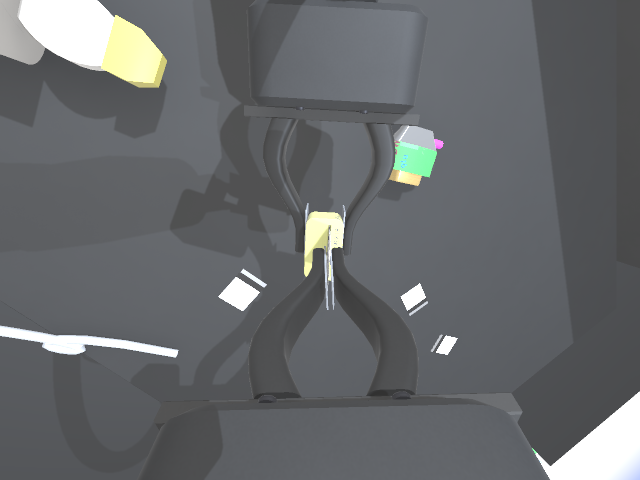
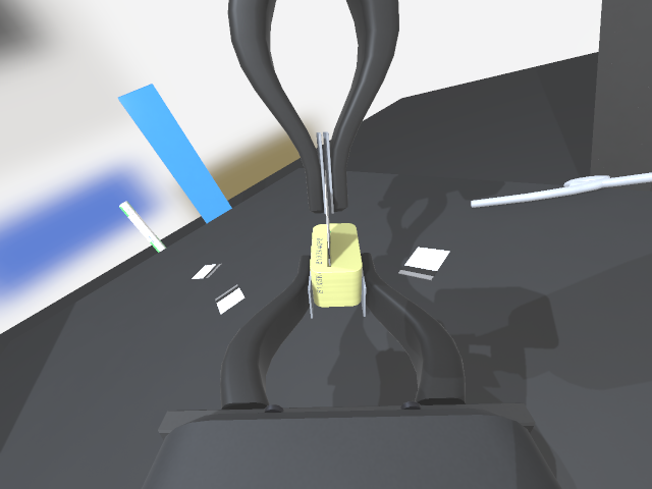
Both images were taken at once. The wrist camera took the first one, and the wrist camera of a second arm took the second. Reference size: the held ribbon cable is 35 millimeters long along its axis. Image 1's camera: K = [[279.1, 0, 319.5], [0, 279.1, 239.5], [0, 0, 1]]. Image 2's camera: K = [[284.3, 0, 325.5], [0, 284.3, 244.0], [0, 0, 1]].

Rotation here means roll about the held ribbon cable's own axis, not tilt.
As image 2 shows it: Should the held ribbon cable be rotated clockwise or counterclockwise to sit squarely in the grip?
counterclockwise
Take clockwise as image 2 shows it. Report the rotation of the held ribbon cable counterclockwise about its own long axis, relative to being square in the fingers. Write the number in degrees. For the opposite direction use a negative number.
-6
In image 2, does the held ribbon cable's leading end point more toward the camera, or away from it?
away
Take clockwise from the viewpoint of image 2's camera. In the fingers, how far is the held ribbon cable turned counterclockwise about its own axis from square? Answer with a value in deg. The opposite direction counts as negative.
-6
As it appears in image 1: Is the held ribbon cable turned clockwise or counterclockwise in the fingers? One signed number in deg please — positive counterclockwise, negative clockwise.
-6
